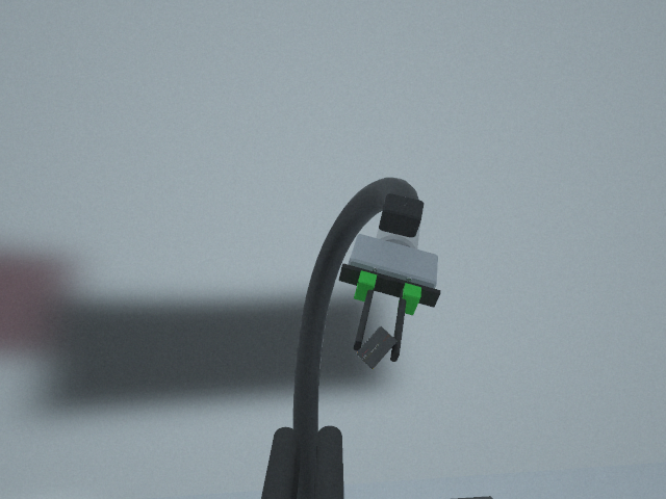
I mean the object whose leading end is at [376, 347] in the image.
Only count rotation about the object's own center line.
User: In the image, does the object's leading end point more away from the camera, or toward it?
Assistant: toward
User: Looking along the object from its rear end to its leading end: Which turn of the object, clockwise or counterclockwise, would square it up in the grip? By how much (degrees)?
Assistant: clockwise, 26.9°
